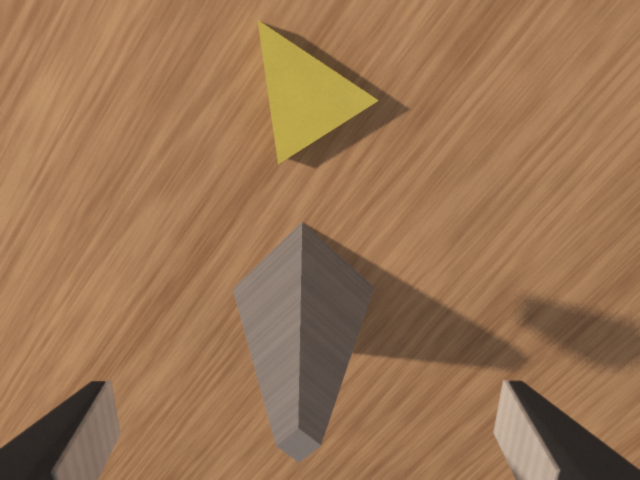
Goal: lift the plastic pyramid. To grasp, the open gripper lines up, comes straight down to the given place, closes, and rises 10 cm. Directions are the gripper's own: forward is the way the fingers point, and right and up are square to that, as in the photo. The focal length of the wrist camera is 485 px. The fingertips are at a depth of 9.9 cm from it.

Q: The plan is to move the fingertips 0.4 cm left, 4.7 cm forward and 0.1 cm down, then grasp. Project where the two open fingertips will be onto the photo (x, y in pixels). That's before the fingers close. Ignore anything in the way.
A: (161, 299) and (427, 300)

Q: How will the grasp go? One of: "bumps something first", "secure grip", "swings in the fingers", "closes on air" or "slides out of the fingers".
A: closes on air

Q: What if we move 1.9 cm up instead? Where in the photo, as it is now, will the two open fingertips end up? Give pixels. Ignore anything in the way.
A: (102, 326) and (512, 327)
